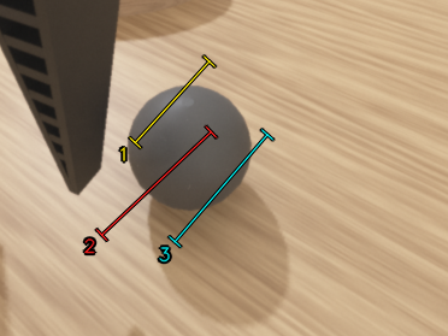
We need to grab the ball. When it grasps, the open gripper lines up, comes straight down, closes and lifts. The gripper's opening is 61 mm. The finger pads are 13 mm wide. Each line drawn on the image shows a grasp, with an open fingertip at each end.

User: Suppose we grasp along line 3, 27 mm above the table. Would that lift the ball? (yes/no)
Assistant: no
